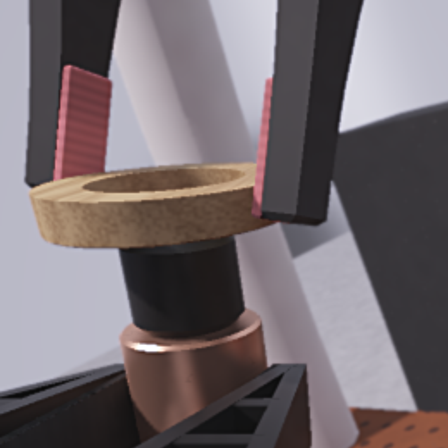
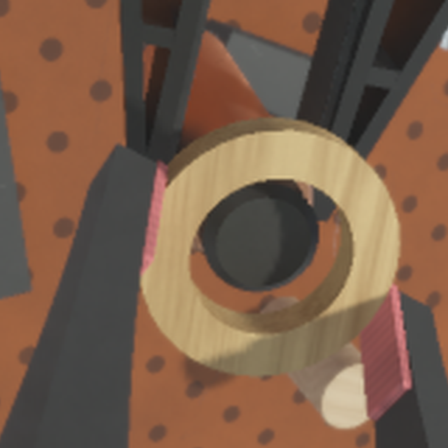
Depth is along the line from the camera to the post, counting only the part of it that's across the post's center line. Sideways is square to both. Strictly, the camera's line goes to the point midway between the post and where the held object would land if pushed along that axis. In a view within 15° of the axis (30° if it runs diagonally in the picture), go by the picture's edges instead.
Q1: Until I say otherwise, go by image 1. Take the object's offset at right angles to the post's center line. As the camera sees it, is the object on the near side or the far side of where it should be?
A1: the near side

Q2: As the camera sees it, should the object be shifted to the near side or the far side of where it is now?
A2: the far side

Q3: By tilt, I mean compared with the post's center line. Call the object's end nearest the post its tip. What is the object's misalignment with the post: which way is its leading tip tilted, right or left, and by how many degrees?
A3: Right, 2.0 degrees

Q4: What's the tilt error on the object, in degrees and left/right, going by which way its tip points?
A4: 2.0° right
